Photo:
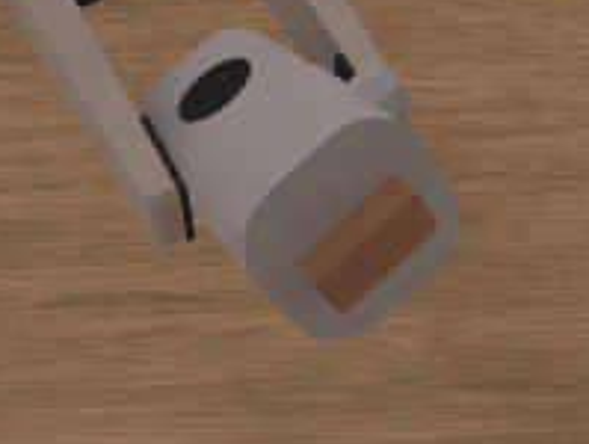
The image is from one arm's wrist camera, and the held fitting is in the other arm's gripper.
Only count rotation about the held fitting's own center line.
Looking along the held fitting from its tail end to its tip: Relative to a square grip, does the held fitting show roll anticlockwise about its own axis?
No
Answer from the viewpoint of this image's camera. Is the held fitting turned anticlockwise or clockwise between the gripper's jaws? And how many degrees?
Anticlockwise, 24°
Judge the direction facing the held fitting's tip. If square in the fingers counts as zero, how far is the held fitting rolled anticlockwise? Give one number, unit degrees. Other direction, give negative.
24
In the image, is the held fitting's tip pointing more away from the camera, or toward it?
Toward
